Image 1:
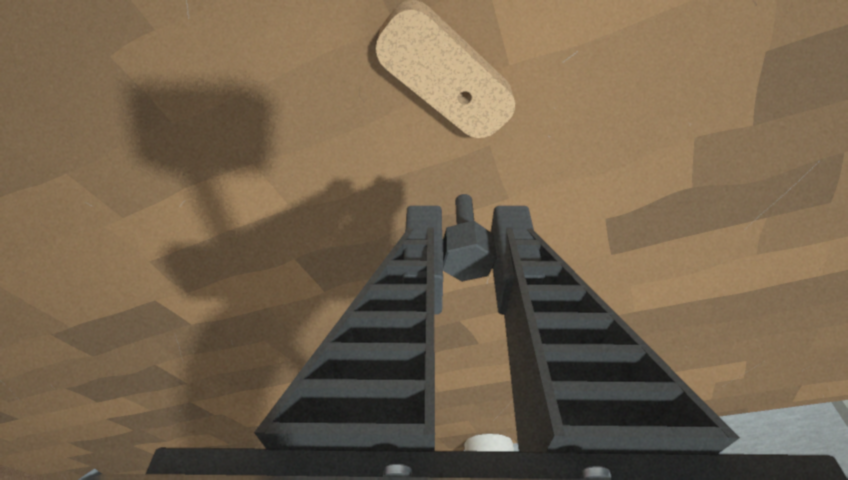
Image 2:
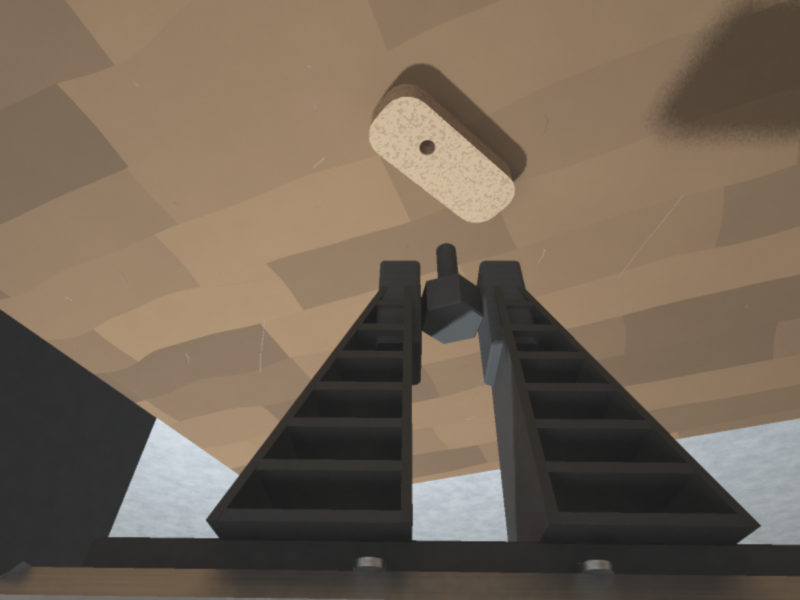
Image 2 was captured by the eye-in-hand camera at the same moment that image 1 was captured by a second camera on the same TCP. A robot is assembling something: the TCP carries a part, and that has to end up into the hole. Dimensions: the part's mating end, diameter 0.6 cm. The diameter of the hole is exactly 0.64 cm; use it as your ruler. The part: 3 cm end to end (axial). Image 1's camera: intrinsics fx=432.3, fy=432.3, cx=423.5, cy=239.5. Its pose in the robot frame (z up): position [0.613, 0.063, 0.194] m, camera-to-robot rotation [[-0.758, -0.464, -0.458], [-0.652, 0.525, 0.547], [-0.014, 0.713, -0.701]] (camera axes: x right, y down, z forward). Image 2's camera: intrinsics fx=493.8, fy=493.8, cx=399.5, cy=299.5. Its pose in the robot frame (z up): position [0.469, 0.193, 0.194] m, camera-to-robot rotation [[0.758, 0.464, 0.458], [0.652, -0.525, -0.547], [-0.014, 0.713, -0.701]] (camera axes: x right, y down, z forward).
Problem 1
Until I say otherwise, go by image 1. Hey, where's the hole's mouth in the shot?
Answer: [464, 98]
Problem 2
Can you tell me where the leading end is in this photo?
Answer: [463, 200]
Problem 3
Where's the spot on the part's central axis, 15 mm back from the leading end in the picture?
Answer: [466, 230]
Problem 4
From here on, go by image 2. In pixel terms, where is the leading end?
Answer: [446, 250]
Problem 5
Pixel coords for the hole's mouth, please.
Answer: [427, 147]
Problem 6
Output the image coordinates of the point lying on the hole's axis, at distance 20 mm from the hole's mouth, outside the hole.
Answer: [428, 174]
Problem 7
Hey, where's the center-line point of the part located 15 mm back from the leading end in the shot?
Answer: [448, 285]
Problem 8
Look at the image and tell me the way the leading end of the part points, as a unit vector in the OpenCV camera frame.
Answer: [0.01, -0.71, 0.70]
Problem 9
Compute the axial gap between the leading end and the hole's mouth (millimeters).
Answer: 68
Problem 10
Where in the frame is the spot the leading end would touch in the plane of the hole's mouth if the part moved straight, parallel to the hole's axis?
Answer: [437, 141]
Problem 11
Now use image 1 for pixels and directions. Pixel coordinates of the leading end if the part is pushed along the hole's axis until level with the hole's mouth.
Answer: [456, 104]
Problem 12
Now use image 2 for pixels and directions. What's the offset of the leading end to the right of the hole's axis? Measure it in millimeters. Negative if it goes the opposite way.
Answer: 4
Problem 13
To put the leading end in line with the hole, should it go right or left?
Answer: Left
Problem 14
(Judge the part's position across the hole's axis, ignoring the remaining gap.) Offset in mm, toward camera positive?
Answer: 2 mm
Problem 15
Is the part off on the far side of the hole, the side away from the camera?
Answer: No
